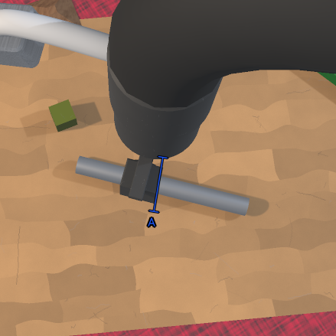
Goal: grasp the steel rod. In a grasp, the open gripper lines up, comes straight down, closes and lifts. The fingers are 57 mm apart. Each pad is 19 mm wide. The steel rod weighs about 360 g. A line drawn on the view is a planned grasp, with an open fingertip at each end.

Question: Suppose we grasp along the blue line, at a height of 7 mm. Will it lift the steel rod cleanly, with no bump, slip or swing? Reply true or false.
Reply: true
